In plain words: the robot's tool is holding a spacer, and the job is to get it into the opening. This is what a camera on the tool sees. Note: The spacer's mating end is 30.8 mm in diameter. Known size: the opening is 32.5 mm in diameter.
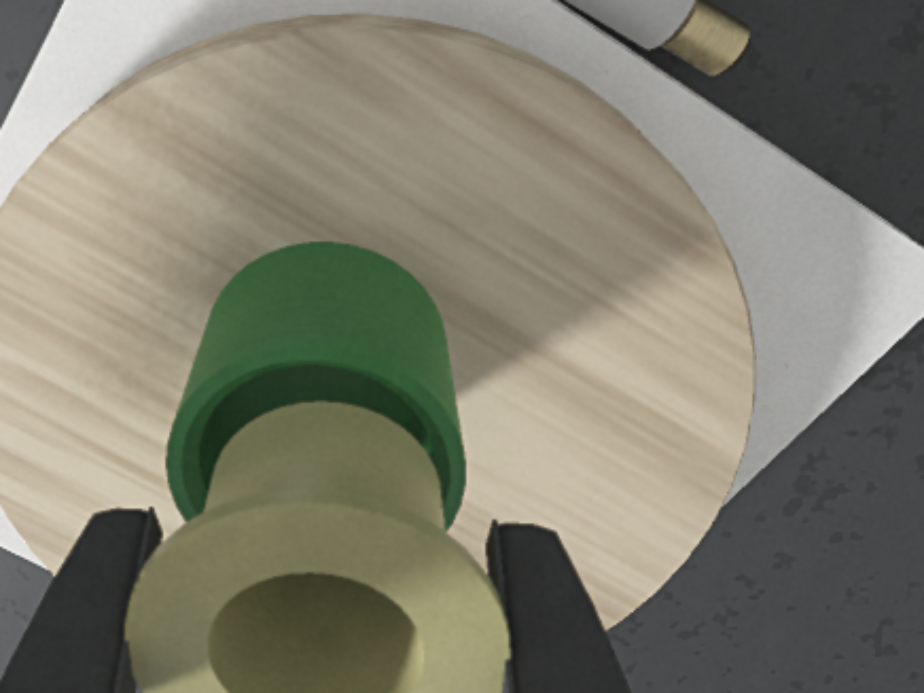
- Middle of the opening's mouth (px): [314, 475]
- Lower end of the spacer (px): [325, 497]
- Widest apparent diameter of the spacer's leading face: 229 px
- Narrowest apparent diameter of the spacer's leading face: 181 px
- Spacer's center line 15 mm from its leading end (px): [319, 587]
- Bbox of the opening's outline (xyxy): [196, 373, 434, 566]
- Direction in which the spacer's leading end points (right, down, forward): [0.06, -0.37, 0.93]
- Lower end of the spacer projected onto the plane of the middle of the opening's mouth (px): [326, 488]
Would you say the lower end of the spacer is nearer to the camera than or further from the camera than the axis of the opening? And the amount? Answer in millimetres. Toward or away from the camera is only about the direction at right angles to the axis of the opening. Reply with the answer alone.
2 mm further
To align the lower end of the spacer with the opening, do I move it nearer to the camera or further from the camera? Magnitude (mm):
2 mm nearer
